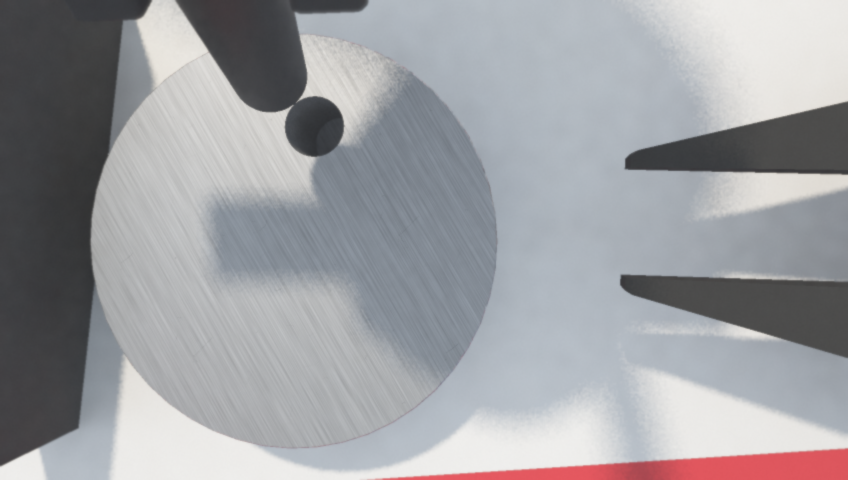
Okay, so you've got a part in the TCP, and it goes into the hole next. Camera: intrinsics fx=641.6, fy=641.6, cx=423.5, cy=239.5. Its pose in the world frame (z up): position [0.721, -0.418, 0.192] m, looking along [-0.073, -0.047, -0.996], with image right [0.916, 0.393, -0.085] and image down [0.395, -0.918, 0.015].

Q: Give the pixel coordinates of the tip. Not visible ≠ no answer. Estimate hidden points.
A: (269, 75)

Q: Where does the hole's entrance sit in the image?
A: (314, 126)

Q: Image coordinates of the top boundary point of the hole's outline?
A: (314, 96)

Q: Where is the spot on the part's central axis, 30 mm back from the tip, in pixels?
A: (246, 19)

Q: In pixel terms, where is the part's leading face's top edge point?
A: (269, 38)

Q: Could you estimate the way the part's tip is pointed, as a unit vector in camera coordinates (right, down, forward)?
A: [-0.12, 0.03, 0.99]

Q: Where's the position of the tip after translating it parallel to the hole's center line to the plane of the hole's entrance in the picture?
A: (312, 106)

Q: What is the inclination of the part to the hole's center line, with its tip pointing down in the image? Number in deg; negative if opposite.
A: 3

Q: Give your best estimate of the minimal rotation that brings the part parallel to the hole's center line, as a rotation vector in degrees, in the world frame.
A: [7, -10, 0]

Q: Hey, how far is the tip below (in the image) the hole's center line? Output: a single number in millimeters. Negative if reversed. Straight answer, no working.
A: -4.9

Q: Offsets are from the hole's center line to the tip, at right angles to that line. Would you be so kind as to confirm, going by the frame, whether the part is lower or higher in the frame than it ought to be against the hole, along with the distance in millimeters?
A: Higher, 4.9 mm

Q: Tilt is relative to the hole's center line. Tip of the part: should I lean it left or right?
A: Right.

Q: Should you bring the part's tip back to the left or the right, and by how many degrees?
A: The right, 12°

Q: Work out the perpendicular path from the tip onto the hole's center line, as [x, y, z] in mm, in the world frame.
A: [2.5, -4.3, 0.0]

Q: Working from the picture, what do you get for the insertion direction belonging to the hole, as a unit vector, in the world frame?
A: [0.00, 0.00, -1.00]

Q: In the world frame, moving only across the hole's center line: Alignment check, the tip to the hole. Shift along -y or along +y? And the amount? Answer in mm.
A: -y, 4.3 mm
